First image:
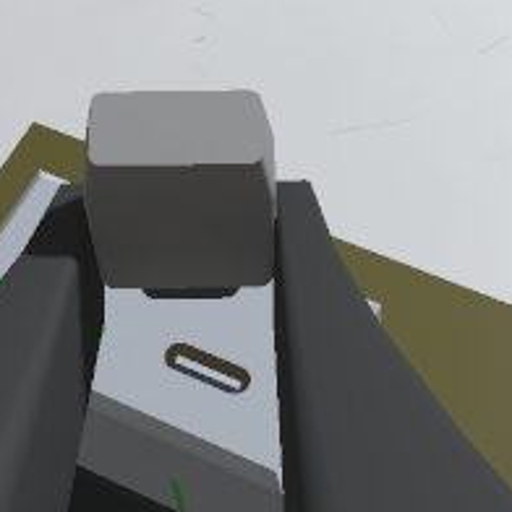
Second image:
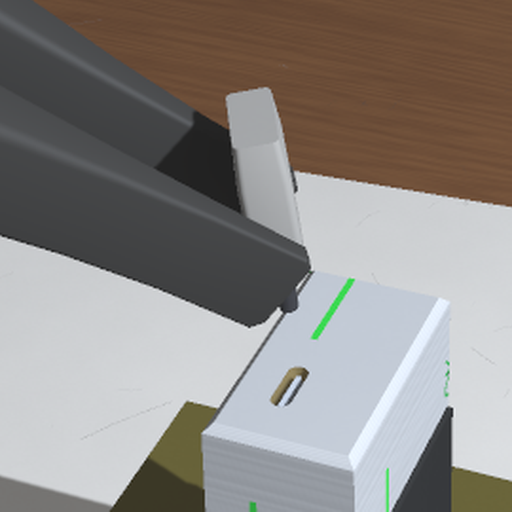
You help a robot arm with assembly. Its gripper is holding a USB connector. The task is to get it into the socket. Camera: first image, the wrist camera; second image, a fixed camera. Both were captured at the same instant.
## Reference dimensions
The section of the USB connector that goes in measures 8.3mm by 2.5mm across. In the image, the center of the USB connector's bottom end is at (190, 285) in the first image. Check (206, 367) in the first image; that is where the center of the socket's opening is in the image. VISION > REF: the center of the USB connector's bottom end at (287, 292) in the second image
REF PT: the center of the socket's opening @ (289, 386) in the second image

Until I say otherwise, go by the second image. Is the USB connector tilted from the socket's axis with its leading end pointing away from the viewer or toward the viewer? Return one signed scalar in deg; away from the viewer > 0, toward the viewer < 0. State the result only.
4.8
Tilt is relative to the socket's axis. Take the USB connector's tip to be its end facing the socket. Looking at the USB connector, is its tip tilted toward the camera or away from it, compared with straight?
away
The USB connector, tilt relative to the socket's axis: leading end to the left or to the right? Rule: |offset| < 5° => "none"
right
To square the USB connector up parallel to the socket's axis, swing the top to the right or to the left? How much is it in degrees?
right, 7.6°
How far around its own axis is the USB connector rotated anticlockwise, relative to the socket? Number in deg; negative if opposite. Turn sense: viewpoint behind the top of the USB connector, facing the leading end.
27.4
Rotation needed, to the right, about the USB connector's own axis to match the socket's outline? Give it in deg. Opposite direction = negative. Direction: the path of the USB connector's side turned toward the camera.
-27.4
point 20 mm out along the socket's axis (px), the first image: (182, 255)
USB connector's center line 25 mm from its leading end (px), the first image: (177, 148)
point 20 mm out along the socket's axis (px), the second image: (286, 260)
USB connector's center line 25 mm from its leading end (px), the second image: (255, 137)
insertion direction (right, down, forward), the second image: [0.03, 0.88, 0.47]
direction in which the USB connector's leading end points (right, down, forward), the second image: [0.16, 0.83, 0.54]
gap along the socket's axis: 15 mm
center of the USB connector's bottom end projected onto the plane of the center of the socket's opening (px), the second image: (289, 387)
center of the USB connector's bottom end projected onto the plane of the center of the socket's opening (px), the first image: (208, 368)
